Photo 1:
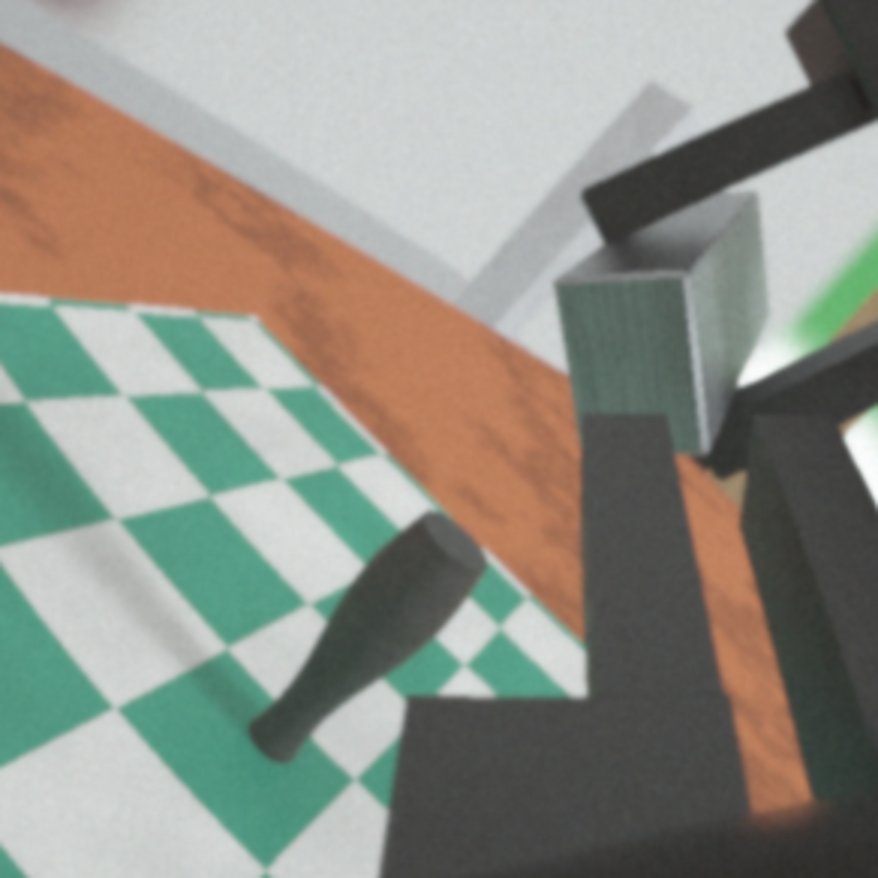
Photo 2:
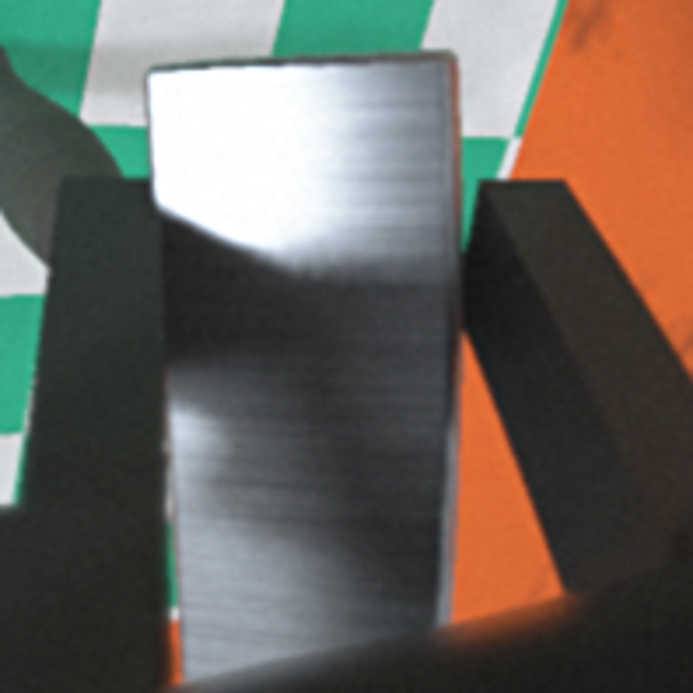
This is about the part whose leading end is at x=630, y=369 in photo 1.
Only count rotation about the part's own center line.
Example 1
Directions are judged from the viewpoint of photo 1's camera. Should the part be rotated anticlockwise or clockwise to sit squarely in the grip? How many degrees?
20° anticlockwise

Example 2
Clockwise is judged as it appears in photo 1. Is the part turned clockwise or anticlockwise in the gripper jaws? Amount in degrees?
20° clockwise

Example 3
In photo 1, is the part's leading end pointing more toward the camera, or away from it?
toward
